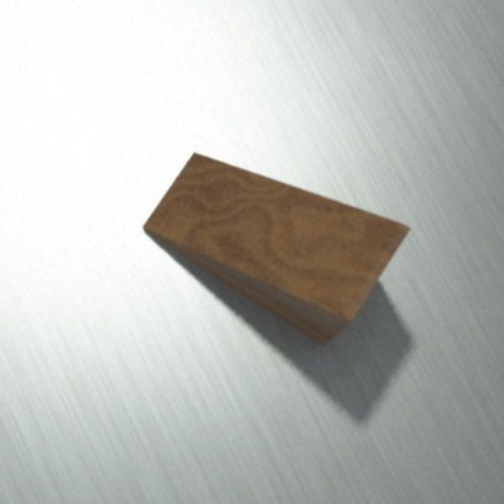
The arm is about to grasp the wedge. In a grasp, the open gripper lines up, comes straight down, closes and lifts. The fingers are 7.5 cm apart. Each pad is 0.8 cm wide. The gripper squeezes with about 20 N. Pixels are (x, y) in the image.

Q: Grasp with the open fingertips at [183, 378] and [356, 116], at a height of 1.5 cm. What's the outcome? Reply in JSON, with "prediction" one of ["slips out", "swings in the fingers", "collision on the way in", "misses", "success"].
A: {"prediction": "success"}
